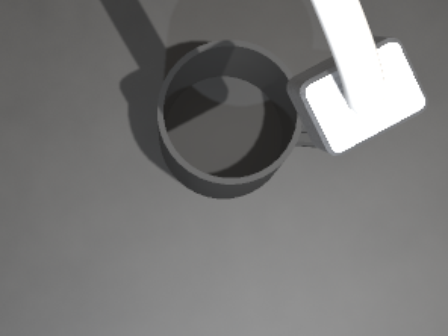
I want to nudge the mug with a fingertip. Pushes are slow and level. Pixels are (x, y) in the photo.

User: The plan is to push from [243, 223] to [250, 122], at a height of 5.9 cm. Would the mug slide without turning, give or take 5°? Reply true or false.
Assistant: false
